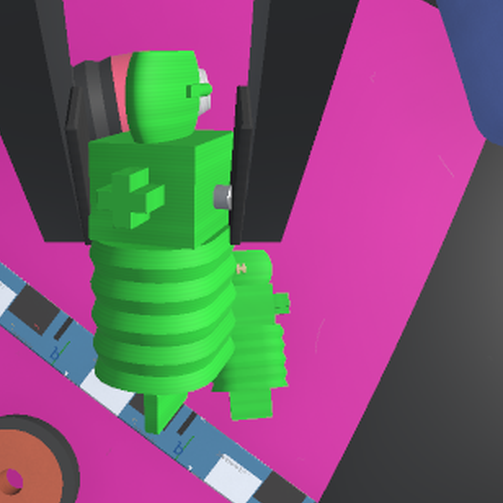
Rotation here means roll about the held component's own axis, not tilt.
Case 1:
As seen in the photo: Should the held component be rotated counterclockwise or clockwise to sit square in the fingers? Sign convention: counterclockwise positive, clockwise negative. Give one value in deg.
20

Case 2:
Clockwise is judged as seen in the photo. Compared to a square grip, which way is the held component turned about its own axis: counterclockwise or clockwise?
Clockwise

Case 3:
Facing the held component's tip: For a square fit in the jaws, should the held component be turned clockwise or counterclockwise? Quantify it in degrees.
Clockwise, 20 degrees

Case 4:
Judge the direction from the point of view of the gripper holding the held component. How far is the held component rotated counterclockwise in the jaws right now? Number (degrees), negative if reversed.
-20
